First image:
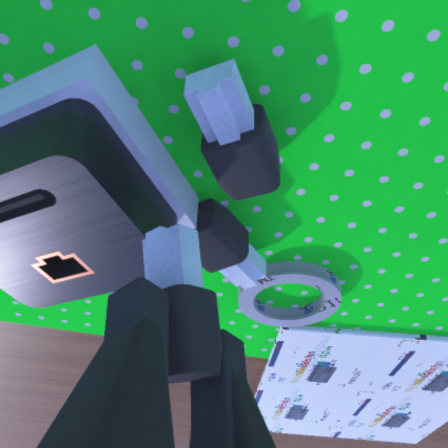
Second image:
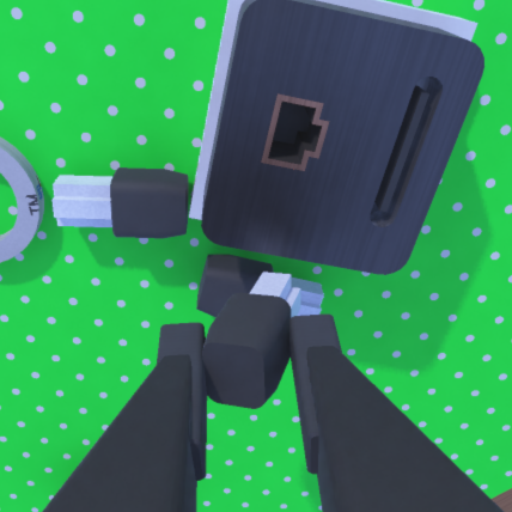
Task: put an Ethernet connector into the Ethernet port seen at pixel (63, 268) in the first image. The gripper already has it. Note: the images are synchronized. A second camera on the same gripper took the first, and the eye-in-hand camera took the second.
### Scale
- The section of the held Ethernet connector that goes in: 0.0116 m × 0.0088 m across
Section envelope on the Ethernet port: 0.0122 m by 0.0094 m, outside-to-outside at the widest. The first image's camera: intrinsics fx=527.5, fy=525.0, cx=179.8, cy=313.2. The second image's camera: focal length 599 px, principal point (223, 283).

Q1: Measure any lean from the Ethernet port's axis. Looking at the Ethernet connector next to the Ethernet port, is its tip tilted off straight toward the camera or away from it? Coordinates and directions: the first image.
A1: Its tip is tilted off toward the camera.

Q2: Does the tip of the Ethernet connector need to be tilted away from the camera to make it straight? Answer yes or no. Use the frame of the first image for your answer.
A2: yes

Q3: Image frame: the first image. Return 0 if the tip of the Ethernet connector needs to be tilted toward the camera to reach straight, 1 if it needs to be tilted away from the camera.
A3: 1

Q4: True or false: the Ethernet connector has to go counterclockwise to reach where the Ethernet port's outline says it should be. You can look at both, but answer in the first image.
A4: False.

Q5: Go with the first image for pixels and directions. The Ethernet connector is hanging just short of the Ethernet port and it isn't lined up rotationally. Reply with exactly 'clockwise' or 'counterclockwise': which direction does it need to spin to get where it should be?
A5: clockwise

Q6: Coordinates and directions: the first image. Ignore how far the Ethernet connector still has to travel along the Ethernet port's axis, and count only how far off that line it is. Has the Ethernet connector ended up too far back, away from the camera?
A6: No

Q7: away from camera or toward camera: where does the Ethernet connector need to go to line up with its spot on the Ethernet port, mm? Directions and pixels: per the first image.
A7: away from camera, 27.9 mm

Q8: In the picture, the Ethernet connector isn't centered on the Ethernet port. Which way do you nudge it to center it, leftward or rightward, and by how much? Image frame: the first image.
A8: Leftward, 24.7 mm

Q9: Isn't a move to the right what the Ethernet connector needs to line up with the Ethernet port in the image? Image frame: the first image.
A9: No

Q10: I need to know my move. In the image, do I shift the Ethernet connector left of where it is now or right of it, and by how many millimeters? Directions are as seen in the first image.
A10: Left of it, 24.7 mm

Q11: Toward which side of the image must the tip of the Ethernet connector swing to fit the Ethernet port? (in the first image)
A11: Right

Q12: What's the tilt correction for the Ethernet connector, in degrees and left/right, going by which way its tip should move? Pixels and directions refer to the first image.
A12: 13° right
